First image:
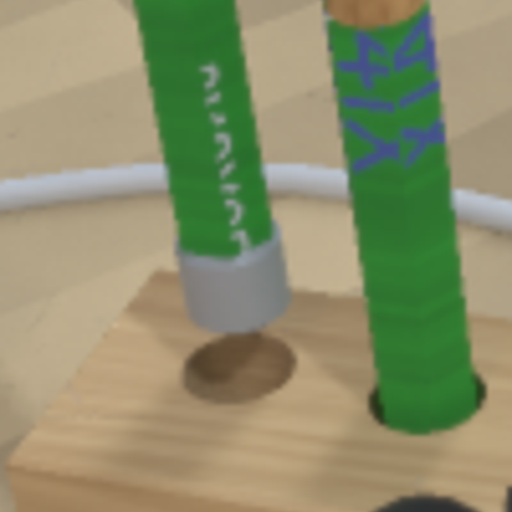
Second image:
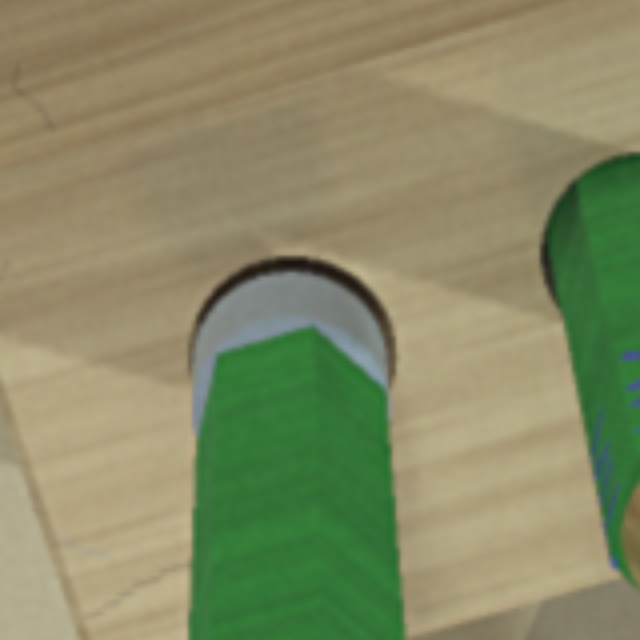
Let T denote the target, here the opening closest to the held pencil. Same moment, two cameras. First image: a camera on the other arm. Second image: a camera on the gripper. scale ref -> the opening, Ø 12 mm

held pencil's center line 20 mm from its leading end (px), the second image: [292, 480]
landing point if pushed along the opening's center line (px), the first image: [248, 358]
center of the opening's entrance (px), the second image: [292, 355]
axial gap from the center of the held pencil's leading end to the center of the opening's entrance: 6 mm
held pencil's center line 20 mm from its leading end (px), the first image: [210, 145]
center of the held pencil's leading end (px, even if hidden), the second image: [289, 359]
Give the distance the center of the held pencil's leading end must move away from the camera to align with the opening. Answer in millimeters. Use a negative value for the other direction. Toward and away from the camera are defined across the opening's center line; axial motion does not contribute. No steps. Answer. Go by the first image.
-1
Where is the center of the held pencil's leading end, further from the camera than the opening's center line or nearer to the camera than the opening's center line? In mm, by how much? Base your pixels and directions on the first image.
1 mm further
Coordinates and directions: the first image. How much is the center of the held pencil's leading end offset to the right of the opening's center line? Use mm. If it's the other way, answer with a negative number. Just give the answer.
+1
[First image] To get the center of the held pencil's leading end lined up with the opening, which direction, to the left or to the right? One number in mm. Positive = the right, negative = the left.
-1
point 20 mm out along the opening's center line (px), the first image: [209, 207]
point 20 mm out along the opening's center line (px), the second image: [294, 473]
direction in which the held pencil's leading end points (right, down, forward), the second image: [0.01, -0.31, 0.95]
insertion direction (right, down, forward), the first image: [0.06, 0.82, 0.56]
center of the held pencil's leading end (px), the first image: [240, 310]
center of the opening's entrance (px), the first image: [238, 368]
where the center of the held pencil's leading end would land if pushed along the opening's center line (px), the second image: [289, 325]
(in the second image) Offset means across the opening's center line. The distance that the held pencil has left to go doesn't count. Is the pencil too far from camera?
No
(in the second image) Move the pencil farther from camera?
Yes
